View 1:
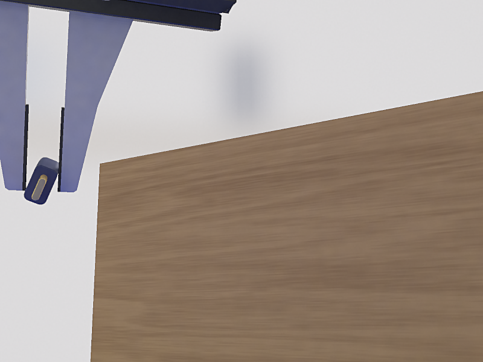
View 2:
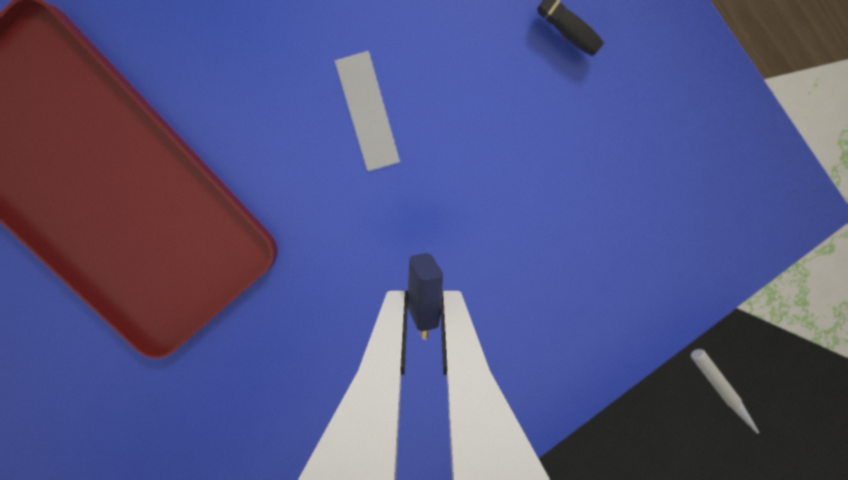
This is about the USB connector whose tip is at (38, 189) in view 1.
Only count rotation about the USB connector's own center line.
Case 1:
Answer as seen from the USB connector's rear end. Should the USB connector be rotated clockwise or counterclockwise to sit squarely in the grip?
clockwise
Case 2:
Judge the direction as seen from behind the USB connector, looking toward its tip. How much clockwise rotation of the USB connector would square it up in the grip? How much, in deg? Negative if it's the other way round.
20
